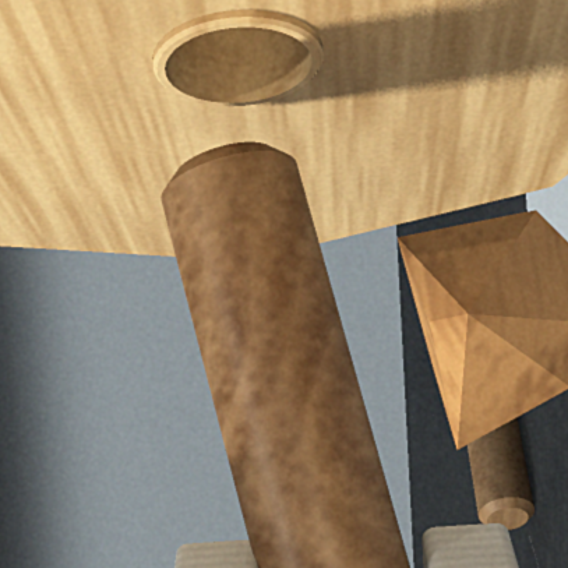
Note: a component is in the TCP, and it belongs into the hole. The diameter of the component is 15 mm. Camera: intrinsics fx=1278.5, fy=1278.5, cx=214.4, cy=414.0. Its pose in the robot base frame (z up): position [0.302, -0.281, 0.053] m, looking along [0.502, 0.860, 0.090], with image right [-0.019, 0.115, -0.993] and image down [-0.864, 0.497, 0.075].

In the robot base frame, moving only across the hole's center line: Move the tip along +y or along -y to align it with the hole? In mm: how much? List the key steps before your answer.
Move right ≈ 2.1 mm, along [0.02, 0.06, -1.00]
Move farther from the camera ≈ -5.2 mm, along [0.27, 0.96, 0.07]
y: 2.1 × 0.06 + -5.2 × 0.96 = -4.9 mm
Answer: -y, 4.9 mm
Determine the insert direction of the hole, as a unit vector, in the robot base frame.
[0.96, -0.27, 0.00]
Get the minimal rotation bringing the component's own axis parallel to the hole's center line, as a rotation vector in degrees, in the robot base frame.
[3, 11, 4]
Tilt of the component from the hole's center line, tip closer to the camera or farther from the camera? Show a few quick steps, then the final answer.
If it were straight, the component would be seen about 65° from end-on
It's seen about 69° from end-on
Its rear end leans 69 - 65 = 4° farther from the camera, so its tip points closer to the camera
Answer: Closer
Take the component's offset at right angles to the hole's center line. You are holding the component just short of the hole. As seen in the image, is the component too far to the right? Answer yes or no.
No
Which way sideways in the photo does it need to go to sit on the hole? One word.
right
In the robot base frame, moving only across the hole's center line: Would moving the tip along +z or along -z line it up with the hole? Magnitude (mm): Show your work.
Move right ≈ 2.1 mm, along [0.02, 0.06, -1.00]
Move farther from the camera ≈ -5.2 mm, along [0.27, 0.96, 0.07]
z: 2.1 × -1.0 + -5.2 × 0.07 = -2.5 mm
Answer: -z, 2.5 mm
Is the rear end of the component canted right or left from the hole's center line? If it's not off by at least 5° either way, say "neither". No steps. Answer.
Right
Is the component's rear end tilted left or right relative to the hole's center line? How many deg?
Right, 11°
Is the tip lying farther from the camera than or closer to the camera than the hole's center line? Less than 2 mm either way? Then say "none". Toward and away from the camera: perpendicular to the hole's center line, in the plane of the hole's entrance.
Farther
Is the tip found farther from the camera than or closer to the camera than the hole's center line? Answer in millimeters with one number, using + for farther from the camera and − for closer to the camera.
5.2
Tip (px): [224, 165]
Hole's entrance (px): [238, 67]
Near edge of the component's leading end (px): [223, 145]
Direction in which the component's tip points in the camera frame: [-0.25, -0.95, 0.19]
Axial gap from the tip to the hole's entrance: 8.6 mm
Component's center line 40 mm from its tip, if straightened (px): [245, 536]
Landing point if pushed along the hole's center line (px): [220, 92]
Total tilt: 12°
